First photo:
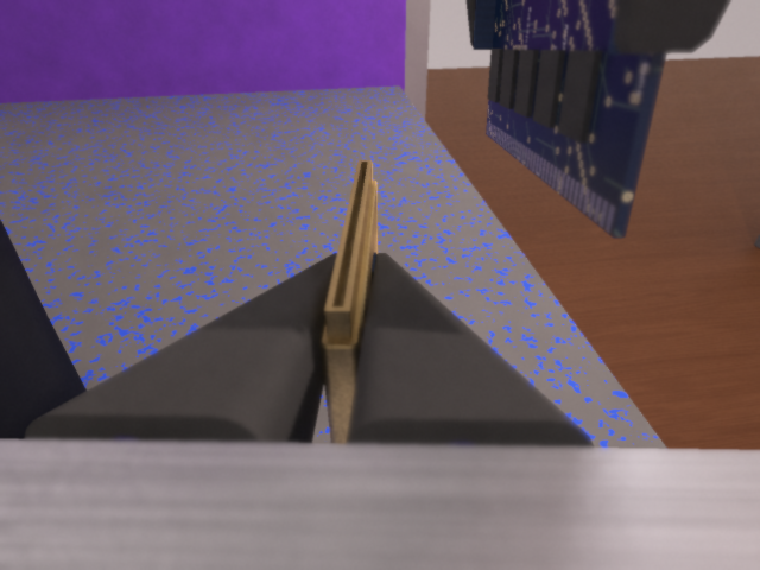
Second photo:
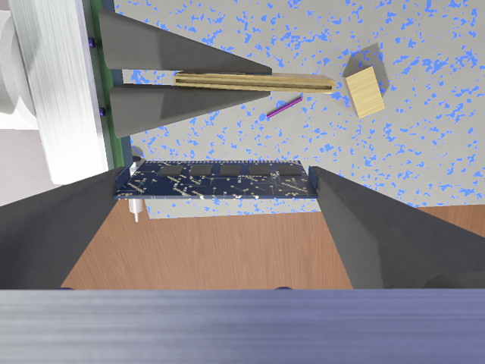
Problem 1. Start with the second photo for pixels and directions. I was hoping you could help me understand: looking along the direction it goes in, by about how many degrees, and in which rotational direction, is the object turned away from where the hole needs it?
2° counterclockwise

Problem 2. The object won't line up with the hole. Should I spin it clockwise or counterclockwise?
Spin it 2° clockwise.

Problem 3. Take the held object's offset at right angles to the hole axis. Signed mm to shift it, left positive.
-14 mm

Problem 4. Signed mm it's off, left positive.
14 mm

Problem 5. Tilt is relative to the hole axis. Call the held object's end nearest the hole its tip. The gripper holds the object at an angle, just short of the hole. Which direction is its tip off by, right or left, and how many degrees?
Left, 6 degrees

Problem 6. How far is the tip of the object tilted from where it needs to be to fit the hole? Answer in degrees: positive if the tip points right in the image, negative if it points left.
-6°

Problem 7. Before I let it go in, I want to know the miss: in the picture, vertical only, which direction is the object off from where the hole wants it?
Down
